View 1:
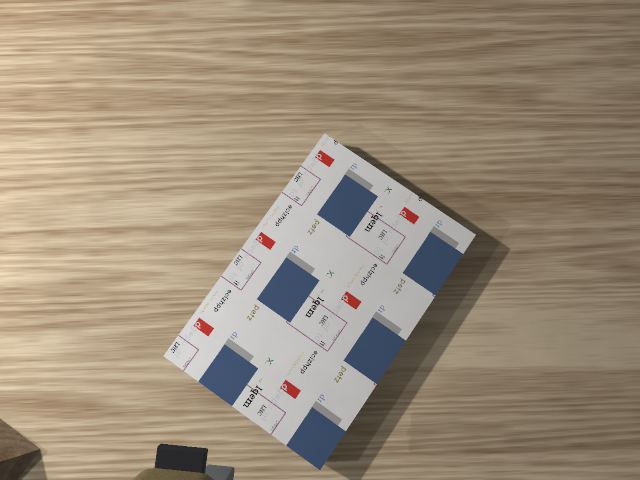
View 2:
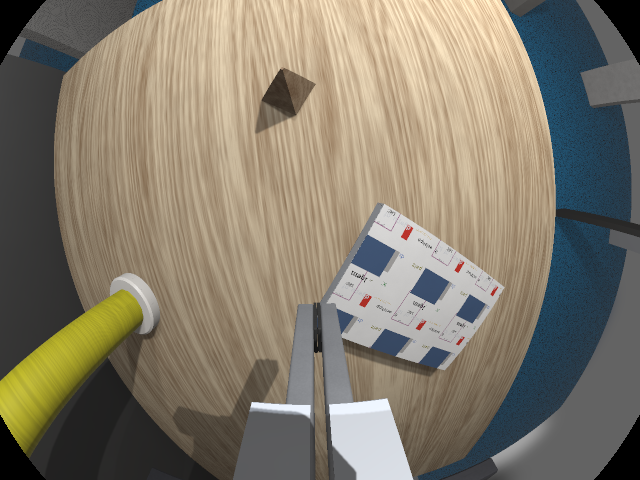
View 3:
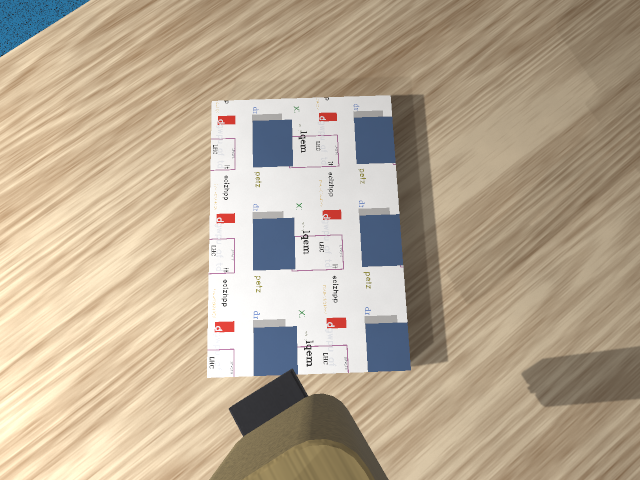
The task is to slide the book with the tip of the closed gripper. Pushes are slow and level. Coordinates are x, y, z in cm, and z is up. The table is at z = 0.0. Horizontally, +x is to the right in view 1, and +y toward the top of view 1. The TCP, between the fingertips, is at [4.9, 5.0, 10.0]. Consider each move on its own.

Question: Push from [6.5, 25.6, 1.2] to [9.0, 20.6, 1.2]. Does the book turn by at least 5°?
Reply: No

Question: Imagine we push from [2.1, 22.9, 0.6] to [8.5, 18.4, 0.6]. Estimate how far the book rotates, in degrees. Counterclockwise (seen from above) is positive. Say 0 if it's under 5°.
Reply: 0

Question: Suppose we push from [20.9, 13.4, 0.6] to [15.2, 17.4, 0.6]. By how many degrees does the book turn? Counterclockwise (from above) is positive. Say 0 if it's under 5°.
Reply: 16
